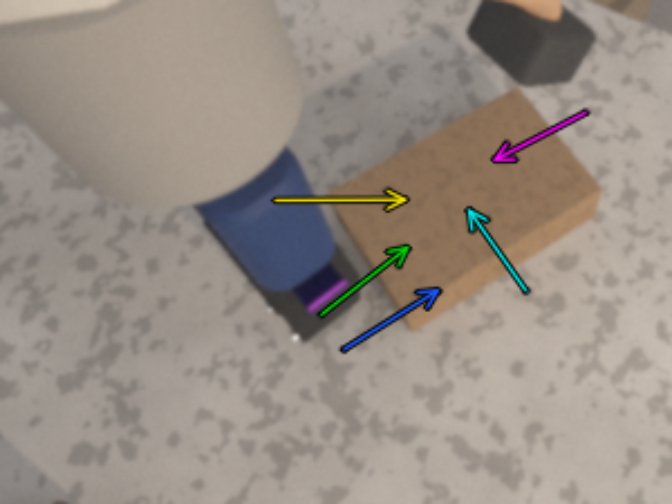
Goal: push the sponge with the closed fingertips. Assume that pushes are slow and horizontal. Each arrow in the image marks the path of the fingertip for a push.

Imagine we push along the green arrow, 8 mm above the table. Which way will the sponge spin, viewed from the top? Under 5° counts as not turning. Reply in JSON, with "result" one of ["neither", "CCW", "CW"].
{"result": "neither"}
